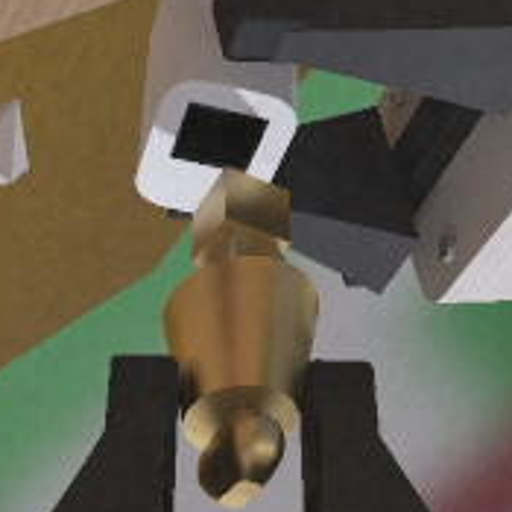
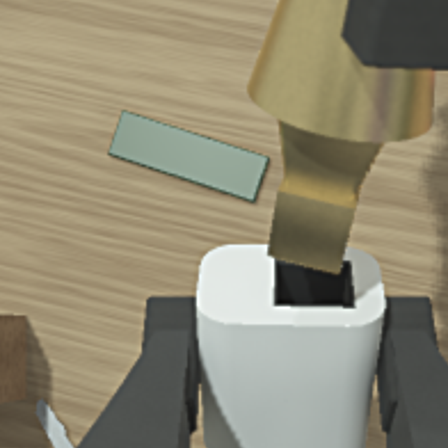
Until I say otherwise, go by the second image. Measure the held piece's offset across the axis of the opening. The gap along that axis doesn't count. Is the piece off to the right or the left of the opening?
It's off to the left.

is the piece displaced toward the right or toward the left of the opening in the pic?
toward the left

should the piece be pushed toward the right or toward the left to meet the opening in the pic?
toward the right

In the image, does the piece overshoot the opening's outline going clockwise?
Yes.

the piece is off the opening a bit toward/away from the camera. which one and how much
toward, 5 mm

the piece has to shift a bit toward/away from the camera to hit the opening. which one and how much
away, 5 mm

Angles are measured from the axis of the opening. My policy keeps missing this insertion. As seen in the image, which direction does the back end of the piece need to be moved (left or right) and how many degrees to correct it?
Left, 7 degrees

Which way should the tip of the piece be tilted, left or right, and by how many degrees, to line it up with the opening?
Right, 7 degrees

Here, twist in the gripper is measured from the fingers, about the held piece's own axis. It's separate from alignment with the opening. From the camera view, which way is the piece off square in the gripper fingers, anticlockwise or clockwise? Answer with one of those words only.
clockwise

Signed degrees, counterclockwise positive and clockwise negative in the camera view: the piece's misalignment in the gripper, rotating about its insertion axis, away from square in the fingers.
-26°
